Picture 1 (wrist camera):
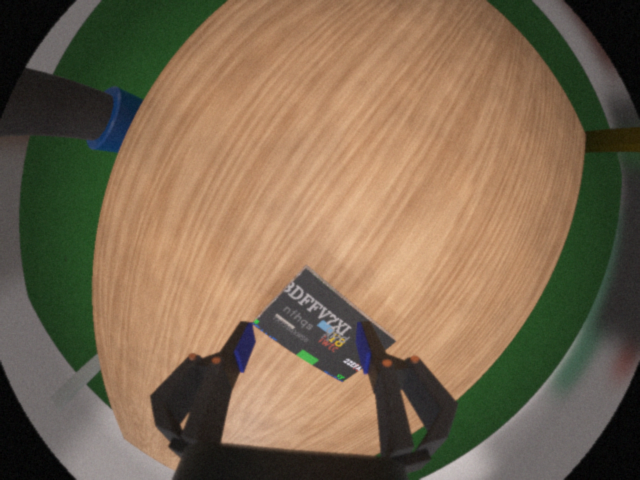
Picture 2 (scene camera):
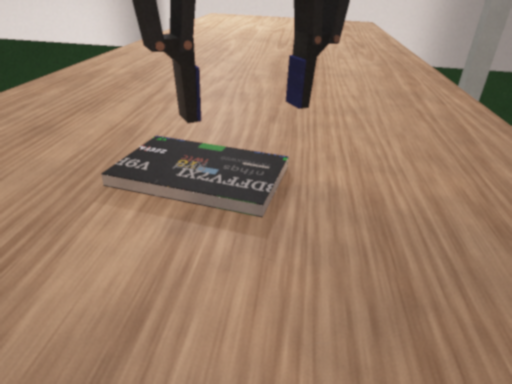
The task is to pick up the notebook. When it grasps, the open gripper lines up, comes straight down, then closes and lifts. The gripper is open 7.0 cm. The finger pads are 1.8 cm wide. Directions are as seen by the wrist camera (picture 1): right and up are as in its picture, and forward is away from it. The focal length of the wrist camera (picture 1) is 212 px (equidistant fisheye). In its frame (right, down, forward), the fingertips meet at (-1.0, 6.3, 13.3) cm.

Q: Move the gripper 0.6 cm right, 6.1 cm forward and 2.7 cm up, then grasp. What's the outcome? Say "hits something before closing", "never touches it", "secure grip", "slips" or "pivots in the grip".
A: slips
